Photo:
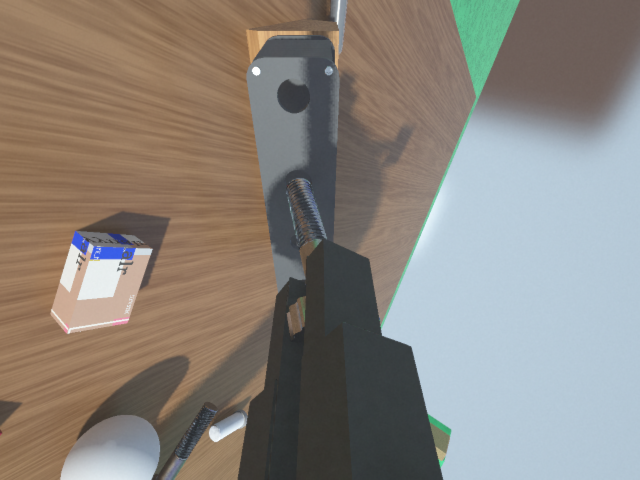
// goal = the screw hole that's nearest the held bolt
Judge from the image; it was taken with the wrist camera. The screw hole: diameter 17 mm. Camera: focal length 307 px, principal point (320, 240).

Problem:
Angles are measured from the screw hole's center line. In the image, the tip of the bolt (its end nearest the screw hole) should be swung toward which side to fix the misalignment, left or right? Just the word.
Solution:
right
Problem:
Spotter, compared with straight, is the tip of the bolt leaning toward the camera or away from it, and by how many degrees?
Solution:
Toward the camera, 6.6°
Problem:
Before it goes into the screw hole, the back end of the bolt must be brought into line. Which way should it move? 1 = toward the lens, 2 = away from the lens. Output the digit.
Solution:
1
